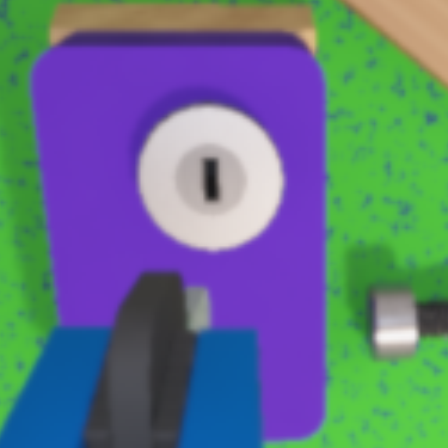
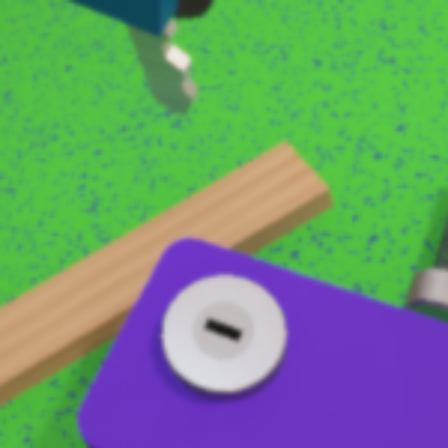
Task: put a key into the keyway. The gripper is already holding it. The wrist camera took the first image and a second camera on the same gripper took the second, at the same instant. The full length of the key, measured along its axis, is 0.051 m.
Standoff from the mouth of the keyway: 75 mm
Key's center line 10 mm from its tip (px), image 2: [168, 69]
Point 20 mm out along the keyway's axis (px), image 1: [209, 205]
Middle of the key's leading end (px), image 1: [200, 310]

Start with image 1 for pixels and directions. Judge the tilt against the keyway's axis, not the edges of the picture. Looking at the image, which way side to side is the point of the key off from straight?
Right

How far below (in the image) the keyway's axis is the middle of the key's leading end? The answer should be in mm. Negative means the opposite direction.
0

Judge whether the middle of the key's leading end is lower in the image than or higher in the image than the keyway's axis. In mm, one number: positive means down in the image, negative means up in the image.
0
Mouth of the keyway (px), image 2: [223, 329]
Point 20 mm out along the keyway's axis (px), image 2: [214, 283]
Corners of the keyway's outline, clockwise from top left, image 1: [201, 157], [218, 157], [220, 202], [203, 202]
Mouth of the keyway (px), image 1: [211, 180]
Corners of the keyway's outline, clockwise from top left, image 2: [208, 317], [244, 330], [238, 343], [202, 329]
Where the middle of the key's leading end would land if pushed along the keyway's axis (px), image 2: [224, 330]

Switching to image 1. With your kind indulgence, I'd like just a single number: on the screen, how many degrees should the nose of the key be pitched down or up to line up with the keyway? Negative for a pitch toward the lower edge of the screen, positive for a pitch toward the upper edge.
+3.6°
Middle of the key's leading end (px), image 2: [182, 109]
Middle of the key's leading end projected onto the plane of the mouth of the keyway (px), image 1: [210, 181]
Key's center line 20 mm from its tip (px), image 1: [180, 359]
